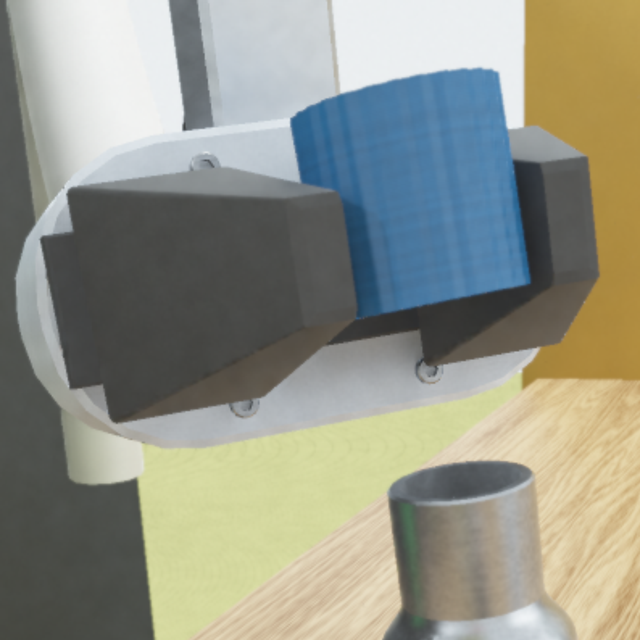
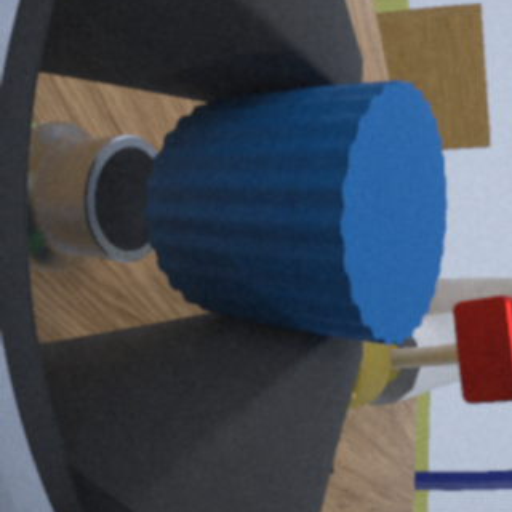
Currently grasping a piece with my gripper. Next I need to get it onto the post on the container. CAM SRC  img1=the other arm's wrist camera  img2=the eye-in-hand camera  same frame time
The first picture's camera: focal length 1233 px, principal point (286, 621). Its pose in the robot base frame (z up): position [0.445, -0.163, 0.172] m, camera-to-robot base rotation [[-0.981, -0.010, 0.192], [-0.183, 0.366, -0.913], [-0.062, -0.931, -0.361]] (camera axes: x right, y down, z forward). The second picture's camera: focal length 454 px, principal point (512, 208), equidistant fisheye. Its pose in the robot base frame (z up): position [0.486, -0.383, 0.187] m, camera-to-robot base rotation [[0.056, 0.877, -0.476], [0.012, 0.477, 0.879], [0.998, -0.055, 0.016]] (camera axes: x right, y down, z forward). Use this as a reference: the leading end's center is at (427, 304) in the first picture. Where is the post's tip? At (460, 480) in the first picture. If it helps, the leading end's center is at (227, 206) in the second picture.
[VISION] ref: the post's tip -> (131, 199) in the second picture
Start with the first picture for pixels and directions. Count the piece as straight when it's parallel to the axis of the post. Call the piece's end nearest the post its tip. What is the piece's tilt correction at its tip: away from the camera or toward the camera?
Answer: The tip needs 8° away from the camera.
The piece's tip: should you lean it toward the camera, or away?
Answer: away
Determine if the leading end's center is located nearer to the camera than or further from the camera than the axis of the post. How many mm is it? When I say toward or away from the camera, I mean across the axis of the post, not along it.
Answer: further, 3.0 mm
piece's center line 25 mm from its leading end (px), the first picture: (396, 114)
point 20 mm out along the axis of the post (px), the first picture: (445, 338)
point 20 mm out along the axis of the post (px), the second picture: (217, 202)
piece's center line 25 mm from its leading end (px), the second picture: (391, 212)
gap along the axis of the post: 24.5 mm
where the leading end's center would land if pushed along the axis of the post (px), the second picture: (117, 201)
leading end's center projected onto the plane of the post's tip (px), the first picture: (446, 476)
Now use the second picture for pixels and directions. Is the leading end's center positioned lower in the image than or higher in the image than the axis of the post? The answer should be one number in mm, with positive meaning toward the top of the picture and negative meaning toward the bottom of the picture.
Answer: -0.5
